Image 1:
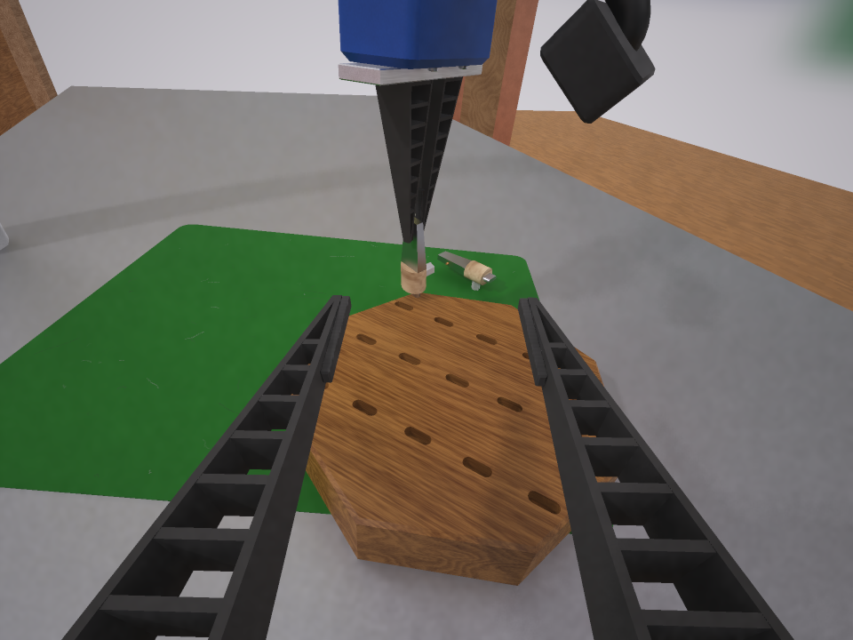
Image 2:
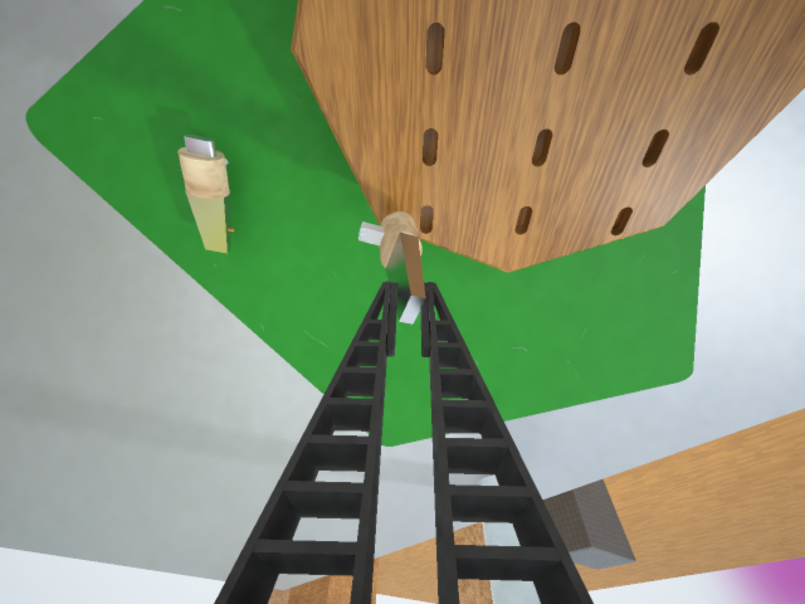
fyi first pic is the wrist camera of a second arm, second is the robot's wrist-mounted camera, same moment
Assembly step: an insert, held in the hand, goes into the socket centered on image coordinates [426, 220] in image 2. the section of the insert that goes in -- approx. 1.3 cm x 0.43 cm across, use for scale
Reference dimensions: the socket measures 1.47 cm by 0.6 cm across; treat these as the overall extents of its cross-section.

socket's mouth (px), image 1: [403, 305]
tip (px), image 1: [413, 293]
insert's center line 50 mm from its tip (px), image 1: [413, 234]
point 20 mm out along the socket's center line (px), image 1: [405, 282]
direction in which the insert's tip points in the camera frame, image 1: [-0.03, 0.73, 0.69]
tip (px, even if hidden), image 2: [395, 224]
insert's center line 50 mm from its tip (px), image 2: [408, 289]
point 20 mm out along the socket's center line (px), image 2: [428, 241]
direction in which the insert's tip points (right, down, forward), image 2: [-0.11, -0.65, 0.75]
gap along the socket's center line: 2.8 mm
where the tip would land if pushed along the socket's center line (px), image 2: [395, 221]
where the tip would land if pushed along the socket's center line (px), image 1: [413, 296]
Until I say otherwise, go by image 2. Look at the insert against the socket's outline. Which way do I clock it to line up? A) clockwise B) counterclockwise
B
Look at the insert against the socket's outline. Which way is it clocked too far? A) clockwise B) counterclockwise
A
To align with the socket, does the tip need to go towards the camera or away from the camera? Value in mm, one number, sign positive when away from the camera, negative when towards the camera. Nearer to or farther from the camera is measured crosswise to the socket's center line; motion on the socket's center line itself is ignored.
-0.7
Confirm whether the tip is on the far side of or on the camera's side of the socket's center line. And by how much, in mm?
far side, 0.7 mm
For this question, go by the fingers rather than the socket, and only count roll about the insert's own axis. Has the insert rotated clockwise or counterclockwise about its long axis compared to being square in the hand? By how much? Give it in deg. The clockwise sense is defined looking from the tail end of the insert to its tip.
clockwise, 20°
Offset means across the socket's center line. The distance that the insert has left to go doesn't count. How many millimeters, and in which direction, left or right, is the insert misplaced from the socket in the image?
14.7 mm, left
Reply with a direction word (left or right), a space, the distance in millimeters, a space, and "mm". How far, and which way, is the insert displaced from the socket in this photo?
left 14.7 mm
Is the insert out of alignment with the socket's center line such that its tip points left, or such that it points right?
left
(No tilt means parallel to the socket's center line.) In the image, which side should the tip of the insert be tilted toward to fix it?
Right
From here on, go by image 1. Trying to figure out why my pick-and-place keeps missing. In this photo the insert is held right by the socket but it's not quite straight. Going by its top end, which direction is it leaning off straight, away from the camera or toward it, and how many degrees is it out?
Toward the camera, 7°
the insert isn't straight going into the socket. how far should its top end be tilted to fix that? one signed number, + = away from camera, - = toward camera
+7°
